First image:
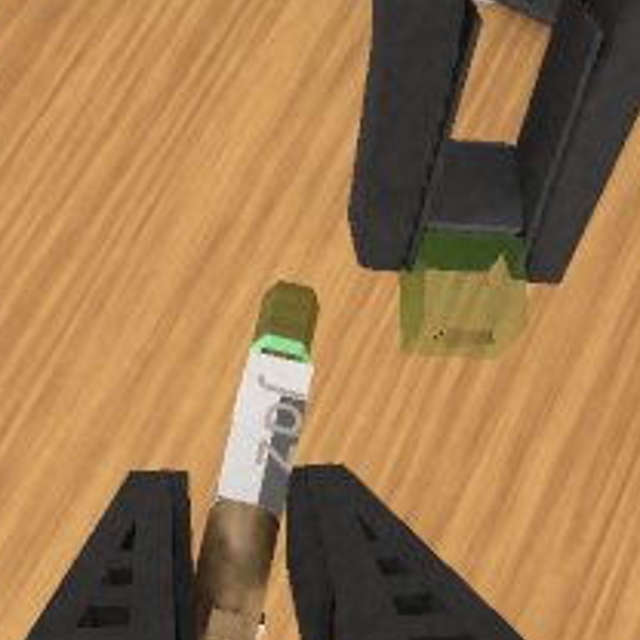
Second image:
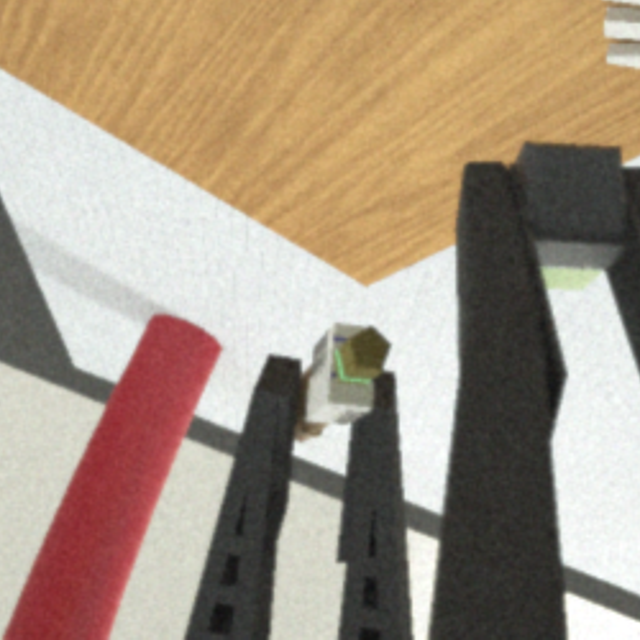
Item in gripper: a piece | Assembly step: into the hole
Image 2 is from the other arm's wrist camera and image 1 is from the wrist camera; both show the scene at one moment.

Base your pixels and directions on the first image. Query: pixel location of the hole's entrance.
(463, 340)

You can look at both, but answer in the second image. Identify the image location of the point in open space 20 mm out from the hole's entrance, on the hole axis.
(512, 278)

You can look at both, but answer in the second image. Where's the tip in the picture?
(370, 348)

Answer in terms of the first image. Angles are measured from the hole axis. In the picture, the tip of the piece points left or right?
right

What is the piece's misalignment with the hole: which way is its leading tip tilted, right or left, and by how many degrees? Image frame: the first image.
Right, 11.0 degrees

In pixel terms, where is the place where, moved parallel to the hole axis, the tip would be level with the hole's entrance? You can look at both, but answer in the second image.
(370, 347)

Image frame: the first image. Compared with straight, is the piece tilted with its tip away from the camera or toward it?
It's tilted with its tip away from the camera.

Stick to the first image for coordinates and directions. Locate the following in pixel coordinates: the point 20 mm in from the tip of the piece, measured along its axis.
(255, 466)

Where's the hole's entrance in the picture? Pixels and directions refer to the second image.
(537, 244)

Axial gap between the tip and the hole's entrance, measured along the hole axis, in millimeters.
1.2 mm

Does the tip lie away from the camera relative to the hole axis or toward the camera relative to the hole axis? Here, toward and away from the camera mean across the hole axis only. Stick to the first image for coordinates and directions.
Toward

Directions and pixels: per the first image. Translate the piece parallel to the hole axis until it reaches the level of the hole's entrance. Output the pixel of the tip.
(293, 283)

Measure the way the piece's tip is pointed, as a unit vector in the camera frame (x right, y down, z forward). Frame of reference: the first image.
[0.22, -0.90, 0.37]

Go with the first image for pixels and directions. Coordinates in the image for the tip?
(293, 294)

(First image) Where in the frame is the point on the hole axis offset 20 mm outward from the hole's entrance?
(470, 504)
